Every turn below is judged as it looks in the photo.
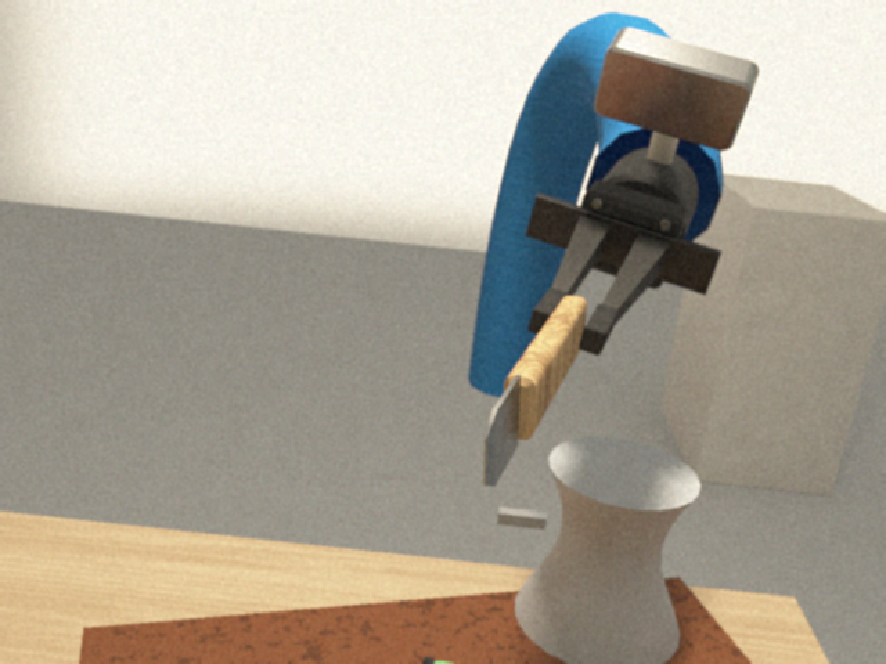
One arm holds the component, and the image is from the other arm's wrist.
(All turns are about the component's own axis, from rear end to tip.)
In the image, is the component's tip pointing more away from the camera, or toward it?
toward
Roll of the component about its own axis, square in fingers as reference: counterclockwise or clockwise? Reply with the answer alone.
counterclockwise
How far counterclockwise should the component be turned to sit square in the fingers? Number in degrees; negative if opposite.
-13
